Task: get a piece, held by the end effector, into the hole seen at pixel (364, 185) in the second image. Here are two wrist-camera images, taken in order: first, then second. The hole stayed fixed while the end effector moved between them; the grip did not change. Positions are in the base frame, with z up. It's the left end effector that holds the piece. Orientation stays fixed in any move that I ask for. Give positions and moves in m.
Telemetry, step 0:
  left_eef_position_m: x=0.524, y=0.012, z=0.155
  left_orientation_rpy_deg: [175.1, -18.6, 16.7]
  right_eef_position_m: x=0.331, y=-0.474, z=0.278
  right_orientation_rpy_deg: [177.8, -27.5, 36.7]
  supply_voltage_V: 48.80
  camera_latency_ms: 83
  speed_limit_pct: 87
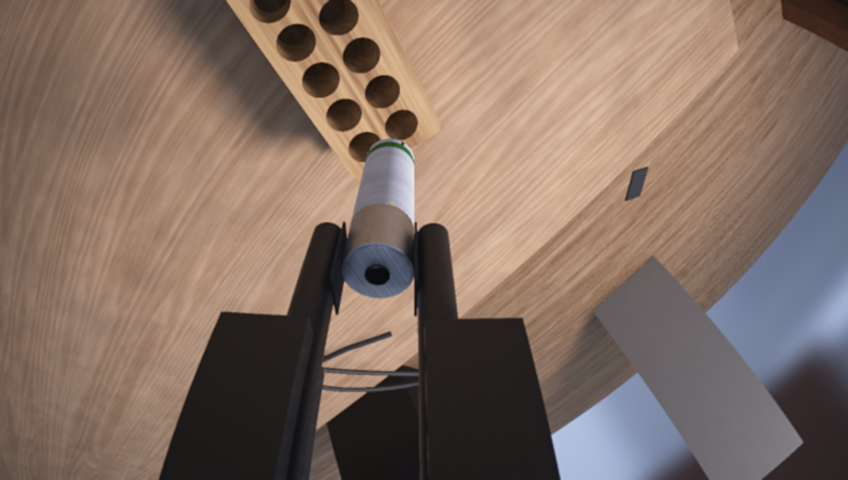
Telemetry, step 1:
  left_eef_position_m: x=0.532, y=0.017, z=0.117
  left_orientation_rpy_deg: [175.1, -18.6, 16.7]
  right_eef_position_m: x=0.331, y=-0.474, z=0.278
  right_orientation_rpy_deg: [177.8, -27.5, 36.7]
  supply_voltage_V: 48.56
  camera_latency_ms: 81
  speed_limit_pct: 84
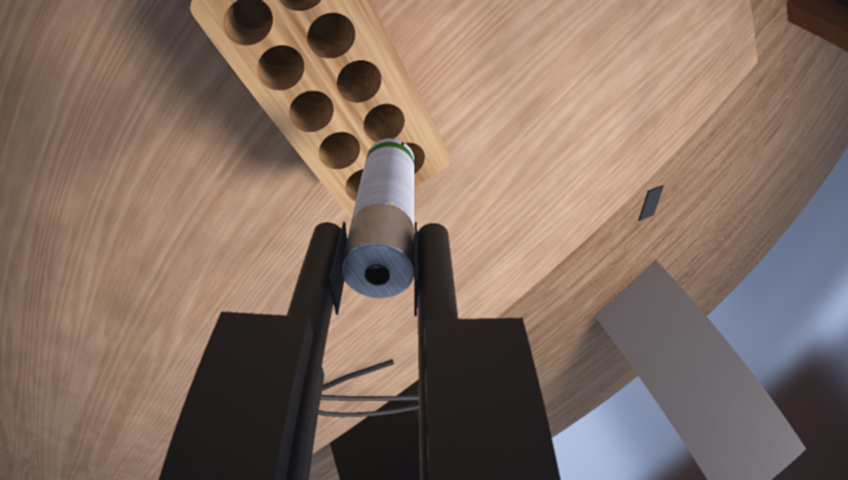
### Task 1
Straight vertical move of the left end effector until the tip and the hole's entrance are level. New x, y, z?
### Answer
x=0.532, y=0.017, z=0.076
